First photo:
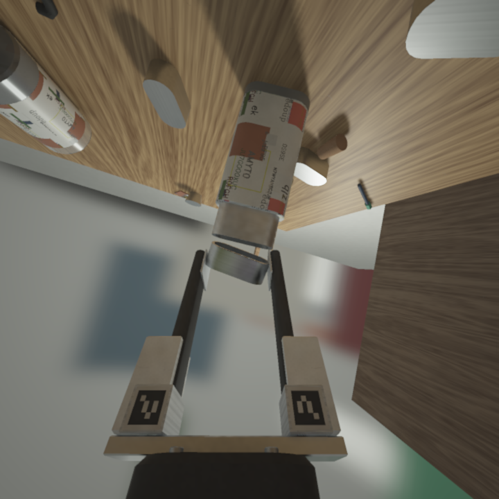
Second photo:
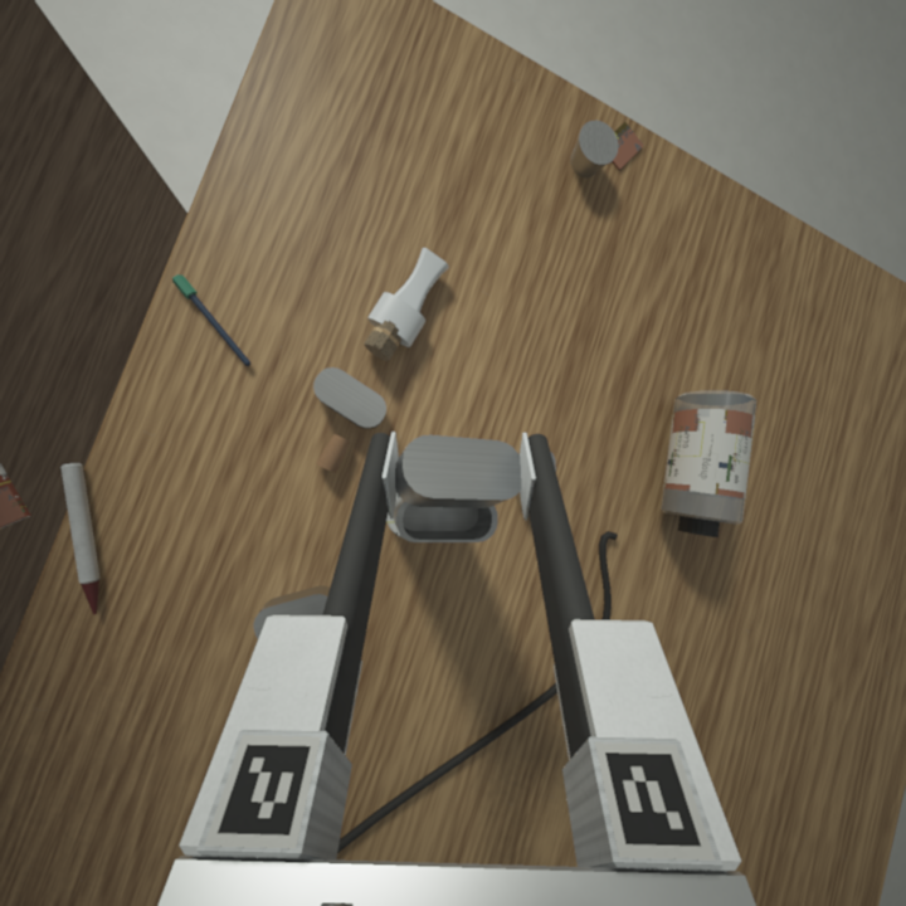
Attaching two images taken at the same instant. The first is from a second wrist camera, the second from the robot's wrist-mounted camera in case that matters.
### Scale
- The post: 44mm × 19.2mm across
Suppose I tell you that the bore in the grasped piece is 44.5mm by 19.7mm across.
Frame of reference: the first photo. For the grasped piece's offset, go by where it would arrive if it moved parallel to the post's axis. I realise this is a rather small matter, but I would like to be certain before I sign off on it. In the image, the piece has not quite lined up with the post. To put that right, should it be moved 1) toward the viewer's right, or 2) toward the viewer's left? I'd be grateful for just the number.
2

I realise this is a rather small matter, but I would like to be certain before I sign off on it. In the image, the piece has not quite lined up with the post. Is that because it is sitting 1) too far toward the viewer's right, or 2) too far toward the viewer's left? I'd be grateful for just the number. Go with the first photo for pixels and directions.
1

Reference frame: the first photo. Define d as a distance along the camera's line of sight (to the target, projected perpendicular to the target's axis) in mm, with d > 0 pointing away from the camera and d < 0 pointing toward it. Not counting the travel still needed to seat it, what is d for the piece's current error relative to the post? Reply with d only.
17.4

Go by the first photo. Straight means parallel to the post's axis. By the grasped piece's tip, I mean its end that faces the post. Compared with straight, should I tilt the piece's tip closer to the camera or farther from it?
Farther from the camera.

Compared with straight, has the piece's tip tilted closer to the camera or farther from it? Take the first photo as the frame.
Closer to the camera.

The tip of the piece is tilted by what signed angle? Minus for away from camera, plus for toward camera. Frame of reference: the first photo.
+17°

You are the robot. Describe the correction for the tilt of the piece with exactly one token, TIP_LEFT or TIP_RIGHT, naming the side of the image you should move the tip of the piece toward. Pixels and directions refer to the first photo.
TIP_LEFT

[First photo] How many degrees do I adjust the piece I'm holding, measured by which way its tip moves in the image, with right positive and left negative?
-6°

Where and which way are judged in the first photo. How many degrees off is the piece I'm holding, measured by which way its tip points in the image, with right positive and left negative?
6°
